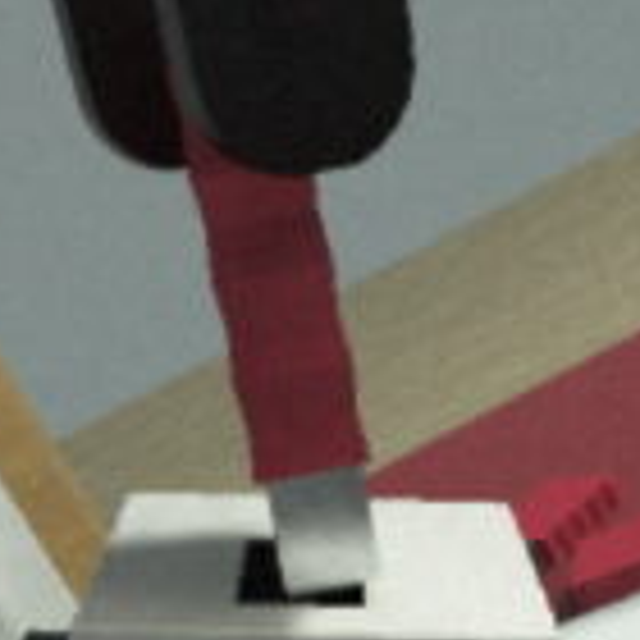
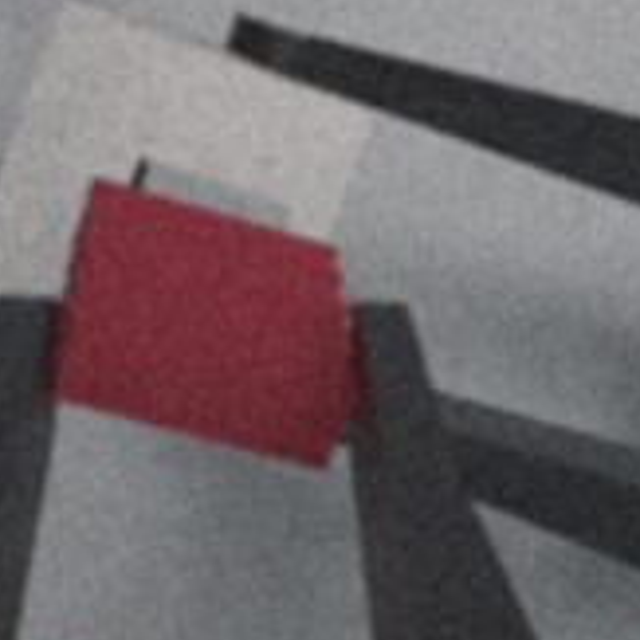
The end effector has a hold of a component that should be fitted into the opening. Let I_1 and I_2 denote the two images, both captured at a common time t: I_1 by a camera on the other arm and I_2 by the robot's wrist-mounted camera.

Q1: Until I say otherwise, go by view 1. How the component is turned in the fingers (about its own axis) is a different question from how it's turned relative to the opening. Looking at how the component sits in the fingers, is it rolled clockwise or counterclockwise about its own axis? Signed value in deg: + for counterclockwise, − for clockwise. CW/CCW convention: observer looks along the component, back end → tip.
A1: -16
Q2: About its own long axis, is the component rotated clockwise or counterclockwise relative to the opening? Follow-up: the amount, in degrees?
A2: Counterclockwise, 3 degrees
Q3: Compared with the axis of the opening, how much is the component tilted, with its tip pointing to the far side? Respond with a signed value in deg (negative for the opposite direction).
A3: 0
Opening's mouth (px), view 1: [302, 570]
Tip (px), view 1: [330, 559]
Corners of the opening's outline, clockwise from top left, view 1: [249, 538], [358, 541], [361, 606], [238, 603]
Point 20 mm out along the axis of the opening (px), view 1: [310, 276]
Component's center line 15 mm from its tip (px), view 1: [287, 344]
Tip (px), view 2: [208, 206]
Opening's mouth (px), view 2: [200, 222]
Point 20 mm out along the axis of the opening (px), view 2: [213, 272]
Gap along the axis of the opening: 0.8 mm
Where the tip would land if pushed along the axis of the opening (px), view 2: [207, 204]
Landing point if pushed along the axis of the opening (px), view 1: [330, 571]
